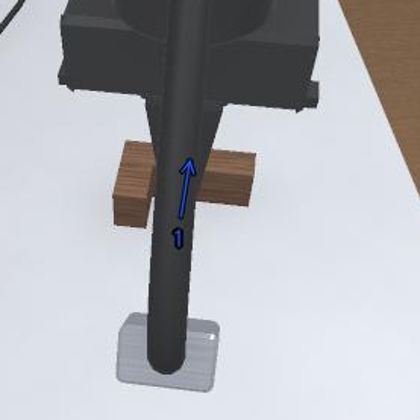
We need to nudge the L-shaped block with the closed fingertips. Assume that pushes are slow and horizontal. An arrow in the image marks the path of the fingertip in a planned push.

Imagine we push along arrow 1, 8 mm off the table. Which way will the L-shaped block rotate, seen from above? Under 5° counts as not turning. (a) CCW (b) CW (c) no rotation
a

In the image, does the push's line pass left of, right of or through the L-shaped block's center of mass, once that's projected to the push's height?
Right of it

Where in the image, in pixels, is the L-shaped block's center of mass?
(173, 179)

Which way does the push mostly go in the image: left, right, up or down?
up
